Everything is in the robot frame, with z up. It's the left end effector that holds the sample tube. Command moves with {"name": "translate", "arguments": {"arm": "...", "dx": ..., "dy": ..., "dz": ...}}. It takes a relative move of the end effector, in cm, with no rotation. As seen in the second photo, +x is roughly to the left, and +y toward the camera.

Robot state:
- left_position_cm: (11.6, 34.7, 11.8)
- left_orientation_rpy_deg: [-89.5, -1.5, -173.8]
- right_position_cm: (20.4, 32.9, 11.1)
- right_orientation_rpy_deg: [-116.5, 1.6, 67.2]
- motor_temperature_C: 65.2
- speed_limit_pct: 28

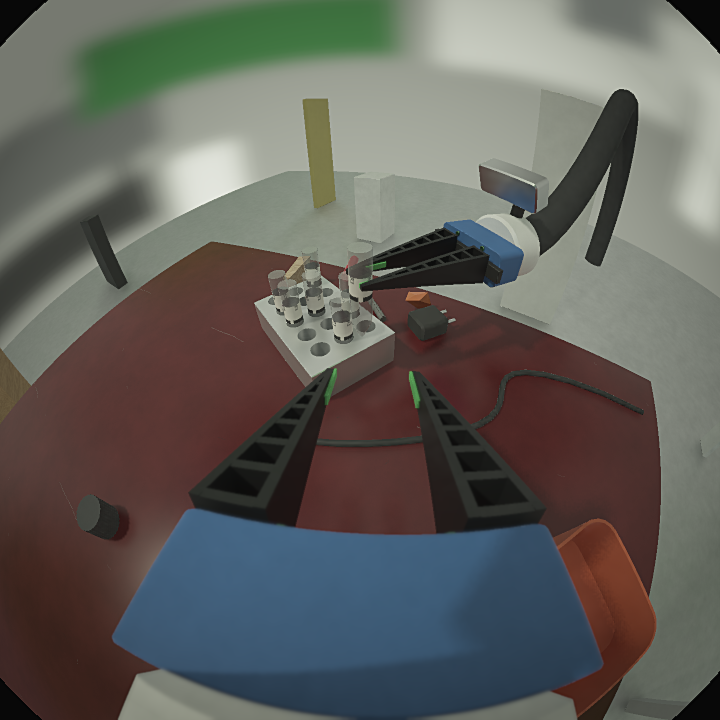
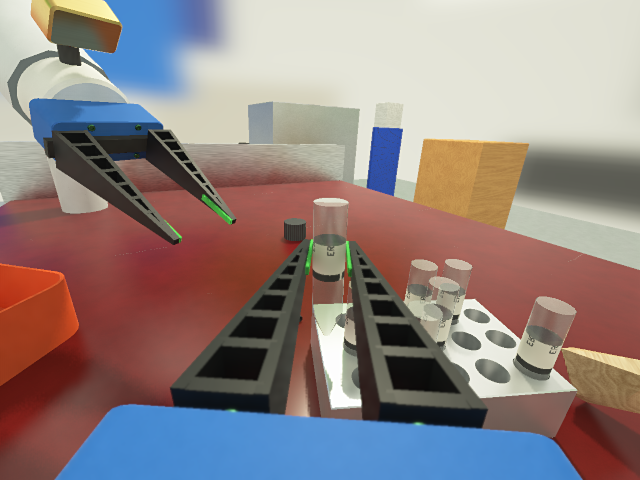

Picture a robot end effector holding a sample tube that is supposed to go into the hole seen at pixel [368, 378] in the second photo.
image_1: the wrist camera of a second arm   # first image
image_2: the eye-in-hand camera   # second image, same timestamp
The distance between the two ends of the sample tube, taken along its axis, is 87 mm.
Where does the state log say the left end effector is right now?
(11.6, 34.7, 11.8)

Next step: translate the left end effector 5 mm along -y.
{"name": "translate", "arguments": {"arm": "left", "dx": 0.0, "dy": -0.5, "dz": 0.0}}
